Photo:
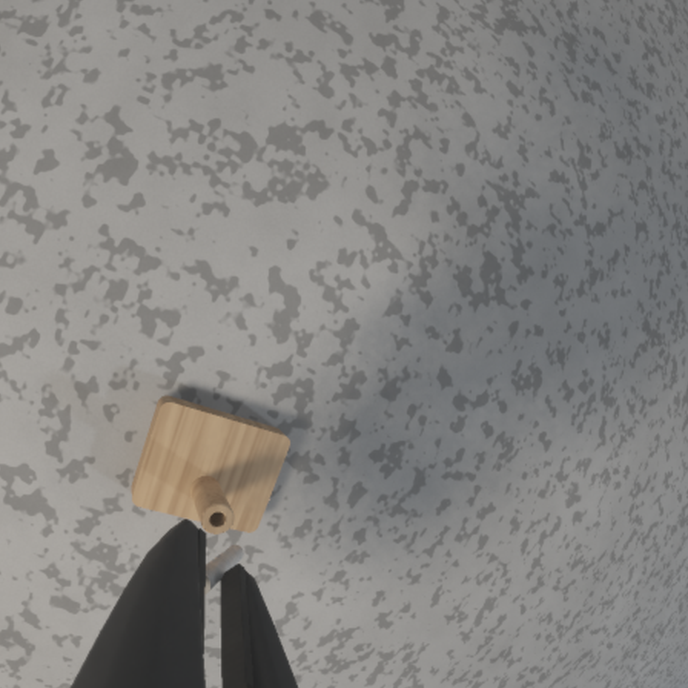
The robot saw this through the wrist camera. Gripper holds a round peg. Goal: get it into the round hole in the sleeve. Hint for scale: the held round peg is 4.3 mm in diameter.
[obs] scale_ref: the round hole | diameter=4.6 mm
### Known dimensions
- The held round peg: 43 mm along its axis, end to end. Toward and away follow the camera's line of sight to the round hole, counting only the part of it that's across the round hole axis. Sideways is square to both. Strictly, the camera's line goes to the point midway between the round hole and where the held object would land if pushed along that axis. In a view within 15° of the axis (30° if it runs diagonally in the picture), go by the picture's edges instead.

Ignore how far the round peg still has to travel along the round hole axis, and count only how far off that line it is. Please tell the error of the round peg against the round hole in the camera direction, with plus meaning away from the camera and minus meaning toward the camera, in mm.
+2.3 mm

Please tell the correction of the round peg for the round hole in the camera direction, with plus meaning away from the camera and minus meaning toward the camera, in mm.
-2.3 mm

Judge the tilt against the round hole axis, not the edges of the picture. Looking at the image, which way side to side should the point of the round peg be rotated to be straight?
Left

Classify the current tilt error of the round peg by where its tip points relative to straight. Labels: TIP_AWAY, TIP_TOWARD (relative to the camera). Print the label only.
TIP_AWAY

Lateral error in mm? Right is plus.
0.8 mm

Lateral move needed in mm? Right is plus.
-0.8 mm

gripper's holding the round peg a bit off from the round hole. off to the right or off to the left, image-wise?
to the right
